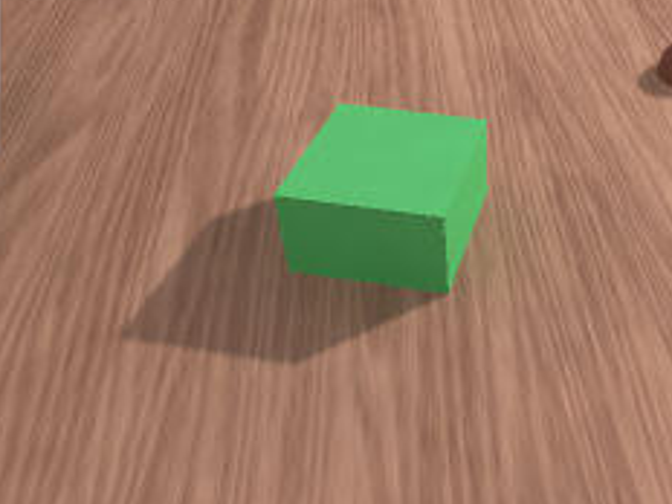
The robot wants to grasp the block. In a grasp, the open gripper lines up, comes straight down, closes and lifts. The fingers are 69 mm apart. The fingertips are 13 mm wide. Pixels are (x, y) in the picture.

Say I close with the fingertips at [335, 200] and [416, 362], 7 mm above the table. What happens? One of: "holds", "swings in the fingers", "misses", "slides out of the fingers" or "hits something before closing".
hits something before closing
